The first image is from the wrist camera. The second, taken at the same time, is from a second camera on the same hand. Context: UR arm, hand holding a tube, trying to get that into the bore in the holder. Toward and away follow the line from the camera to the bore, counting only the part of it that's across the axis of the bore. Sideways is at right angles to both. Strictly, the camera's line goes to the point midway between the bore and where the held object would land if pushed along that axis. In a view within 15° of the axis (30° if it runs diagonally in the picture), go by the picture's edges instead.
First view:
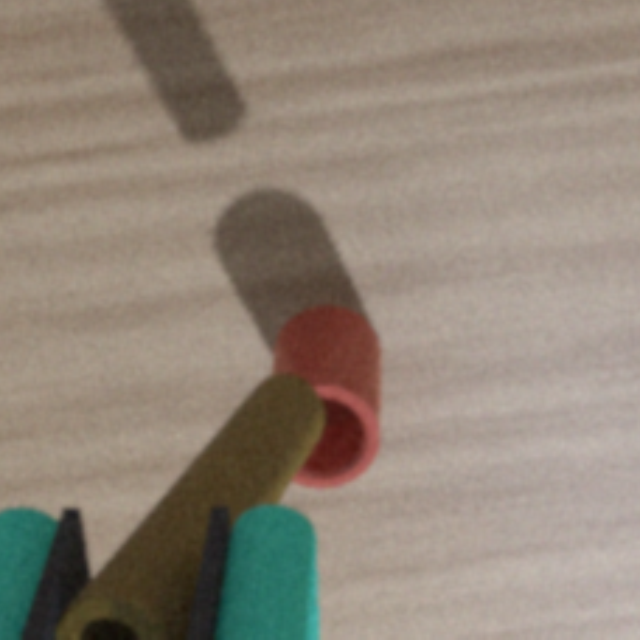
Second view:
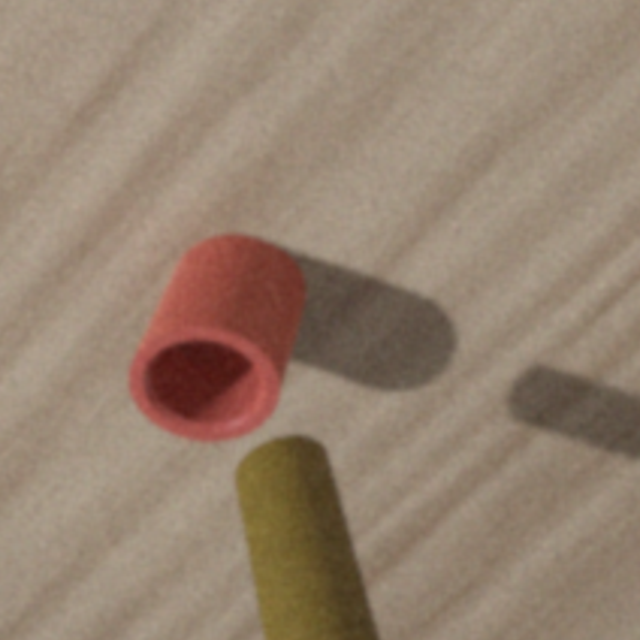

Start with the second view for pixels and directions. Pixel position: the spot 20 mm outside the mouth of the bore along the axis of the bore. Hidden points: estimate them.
[163, 500]

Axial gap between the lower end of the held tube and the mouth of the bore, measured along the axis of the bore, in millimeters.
9.2 mm

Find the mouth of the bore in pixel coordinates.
[204, 386]

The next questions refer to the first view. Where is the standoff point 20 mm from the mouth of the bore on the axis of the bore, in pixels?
[311, 537]

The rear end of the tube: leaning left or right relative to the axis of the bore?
left

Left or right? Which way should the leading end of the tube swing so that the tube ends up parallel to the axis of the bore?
left

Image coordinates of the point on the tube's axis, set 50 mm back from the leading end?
[150, 602]

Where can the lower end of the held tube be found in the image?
[285, 413]

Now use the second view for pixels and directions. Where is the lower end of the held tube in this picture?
[282, 468]

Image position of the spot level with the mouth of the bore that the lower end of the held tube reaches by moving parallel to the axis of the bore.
[294, 419]

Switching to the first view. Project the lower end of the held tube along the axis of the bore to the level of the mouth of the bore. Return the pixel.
[291, 373]

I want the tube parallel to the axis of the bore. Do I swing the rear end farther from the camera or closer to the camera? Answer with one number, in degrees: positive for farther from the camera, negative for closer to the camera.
16

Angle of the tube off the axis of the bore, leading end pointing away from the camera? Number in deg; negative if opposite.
16

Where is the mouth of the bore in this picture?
[320, 437]

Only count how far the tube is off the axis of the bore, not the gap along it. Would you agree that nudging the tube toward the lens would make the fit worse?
Yes

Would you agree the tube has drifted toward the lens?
Yes

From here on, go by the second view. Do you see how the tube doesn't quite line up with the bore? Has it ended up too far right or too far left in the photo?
It's ended up too far right.

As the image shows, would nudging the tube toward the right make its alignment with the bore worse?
Yes

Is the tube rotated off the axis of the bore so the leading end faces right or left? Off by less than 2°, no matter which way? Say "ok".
left

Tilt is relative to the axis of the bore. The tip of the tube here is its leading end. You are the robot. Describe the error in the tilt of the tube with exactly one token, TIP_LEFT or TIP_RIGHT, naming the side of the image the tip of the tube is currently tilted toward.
TIP_LEFT
